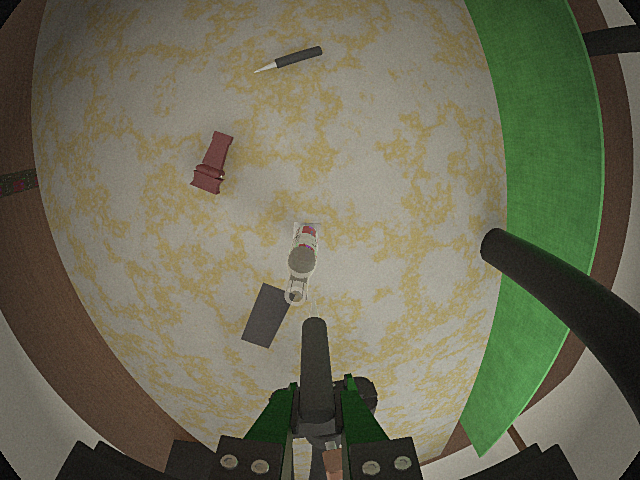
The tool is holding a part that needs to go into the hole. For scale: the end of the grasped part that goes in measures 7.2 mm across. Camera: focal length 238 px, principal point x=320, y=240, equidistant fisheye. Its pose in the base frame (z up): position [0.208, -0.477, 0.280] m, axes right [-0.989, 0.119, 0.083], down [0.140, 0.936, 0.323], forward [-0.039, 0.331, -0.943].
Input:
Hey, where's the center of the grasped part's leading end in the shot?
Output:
x=313, y=299
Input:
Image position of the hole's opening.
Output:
x=295, y=296
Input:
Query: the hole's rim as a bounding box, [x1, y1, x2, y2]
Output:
[288, 290, 302, 302]
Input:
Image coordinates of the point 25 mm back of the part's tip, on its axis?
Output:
x=314, y=323
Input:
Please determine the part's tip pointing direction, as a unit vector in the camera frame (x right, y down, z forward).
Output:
[-0.04, -0.29, 0.96]
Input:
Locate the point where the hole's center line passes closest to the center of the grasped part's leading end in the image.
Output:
x=293, y=309
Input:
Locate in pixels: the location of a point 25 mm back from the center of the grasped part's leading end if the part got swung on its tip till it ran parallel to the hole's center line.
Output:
x=312, y=324
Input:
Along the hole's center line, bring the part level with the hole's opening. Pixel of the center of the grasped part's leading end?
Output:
x=314, y=286
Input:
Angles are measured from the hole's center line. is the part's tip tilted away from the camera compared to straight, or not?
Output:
yes
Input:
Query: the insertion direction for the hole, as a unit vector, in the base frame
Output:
[-0.08, 0.02, -1.00]
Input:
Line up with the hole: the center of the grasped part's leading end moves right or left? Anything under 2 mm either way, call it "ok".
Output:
left
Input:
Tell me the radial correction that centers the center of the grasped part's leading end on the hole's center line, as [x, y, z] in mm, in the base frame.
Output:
[13.7, 6.4, -1.0]
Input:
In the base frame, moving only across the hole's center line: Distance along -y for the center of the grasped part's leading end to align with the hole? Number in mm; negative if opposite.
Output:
-6.4
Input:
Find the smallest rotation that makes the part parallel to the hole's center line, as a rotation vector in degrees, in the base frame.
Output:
[-1, 2, 0]
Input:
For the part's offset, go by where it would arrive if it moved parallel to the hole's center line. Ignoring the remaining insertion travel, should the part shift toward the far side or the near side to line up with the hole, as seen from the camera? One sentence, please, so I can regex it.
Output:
It should shift toward the far side.
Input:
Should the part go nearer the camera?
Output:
No
